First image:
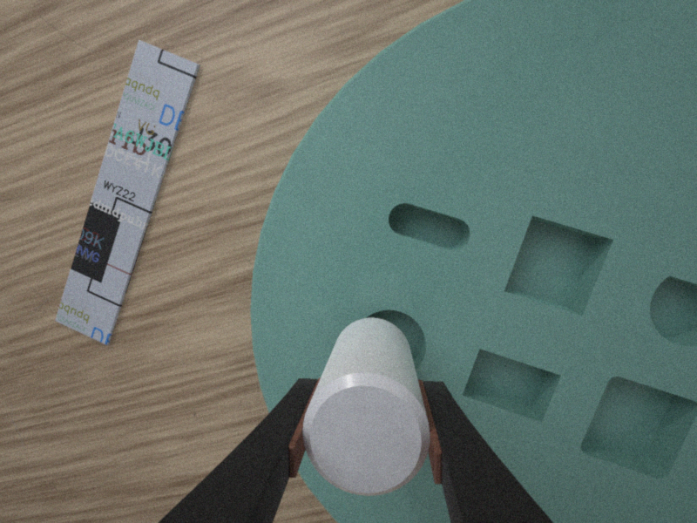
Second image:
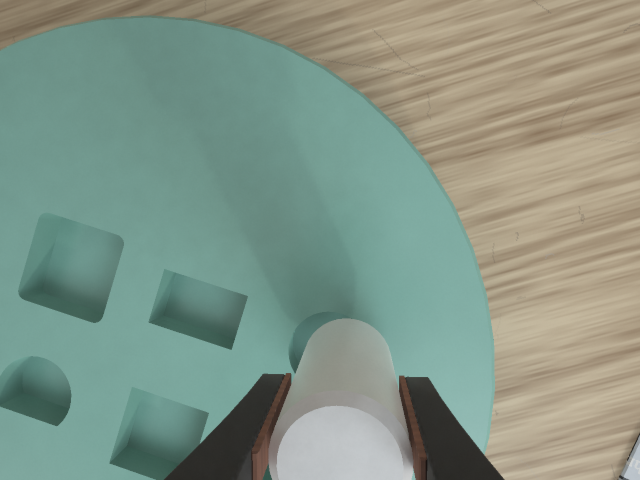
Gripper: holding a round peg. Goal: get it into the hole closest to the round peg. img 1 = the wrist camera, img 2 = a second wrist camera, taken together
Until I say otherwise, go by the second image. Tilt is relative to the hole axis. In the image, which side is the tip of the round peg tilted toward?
Right
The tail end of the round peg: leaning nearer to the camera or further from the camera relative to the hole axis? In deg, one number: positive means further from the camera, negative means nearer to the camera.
3
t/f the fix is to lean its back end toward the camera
true
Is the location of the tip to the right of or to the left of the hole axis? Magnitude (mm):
5.4 mm right
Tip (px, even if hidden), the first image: [372, 353]
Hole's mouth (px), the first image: [389, 345]
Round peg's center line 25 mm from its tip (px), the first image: [369, 384]
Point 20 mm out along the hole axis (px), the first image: [388, 368]
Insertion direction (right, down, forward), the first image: [0.12, -0.12, 0.99]
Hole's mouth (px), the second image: [329, 352]
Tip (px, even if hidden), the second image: [347, 359]
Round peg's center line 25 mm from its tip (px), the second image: [344, 397]
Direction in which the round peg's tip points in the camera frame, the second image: [0.09, -0.07, 0.99]
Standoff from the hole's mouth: 7.9 mm
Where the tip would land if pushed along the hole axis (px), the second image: [347, 351]
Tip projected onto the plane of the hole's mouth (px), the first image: [373, 345]
